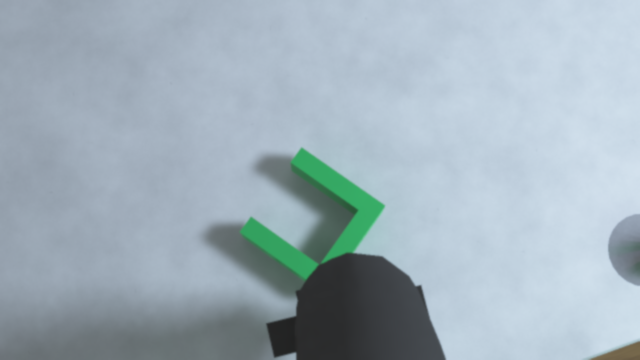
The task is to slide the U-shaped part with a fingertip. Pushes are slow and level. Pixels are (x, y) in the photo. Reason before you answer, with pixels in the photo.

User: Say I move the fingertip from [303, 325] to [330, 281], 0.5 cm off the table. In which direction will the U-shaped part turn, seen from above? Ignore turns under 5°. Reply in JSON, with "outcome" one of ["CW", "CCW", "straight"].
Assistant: Center of mass: [321, 227]
Looking along the push, its line passes 2.7 cm right of the center of mass.
Pushing on the right turns it counterclockwise.
Answer: {"outcome": "CCW"}
